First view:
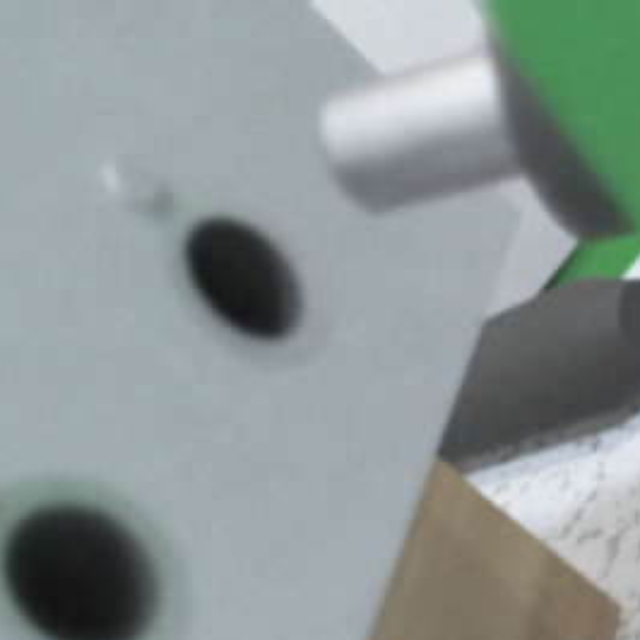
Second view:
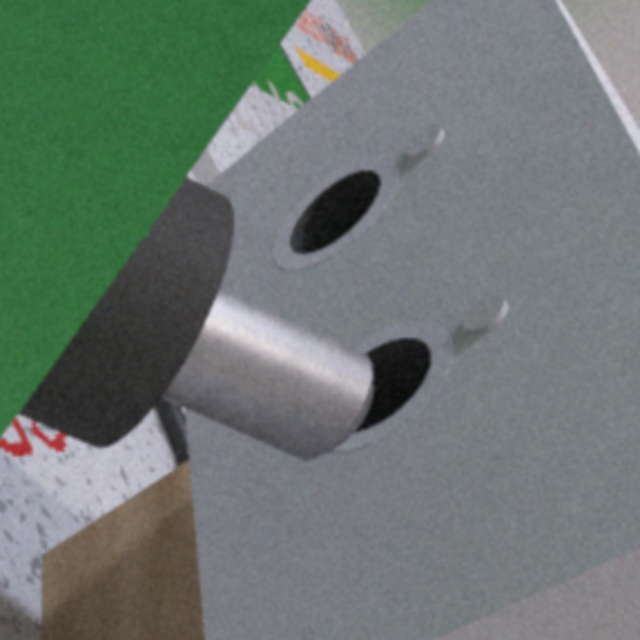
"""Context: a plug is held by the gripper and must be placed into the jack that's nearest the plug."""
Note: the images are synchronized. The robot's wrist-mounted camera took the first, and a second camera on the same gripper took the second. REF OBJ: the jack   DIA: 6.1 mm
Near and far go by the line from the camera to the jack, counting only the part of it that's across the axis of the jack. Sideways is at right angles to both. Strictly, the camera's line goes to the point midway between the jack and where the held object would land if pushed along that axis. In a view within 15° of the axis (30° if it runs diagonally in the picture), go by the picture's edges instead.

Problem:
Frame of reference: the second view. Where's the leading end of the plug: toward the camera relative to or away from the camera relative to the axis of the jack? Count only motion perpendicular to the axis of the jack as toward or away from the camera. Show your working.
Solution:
The second view: tip at (344, 413), jack at (375, 386)
The first view: tip at (347, 155), jack at (246, 279)
Let g be the gap along the axis, d the offset away from the second view's camera, and s the offset to the right in the second view
s ≈ -1.9 mm
In the second view it looks 0.0 mm out along the axis: 0.8 g + 0.59 d + 0.01 s = 0.0
In the first view it looks 7.1 mm out along the axis: 0.72 g - 0.6 d - 0.35 s = 7.1
Solving: g = 4.2 mm, d = -5.7 mm
So: toward

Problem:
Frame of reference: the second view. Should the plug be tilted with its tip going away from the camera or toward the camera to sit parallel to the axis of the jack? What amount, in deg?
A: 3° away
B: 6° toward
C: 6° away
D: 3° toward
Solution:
C

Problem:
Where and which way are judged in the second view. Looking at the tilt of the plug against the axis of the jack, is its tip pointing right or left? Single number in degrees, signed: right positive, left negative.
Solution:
18
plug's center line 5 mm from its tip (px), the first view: (441, 129)
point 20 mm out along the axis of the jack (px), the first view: (558, 25)
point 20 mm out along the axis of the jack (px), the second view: (144, 124)
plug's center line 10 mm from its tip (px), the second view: (170, 333)
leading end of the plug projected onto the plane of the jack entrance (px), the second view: (389, 462)
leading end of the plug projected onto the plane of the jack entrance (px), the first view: (293, 201)
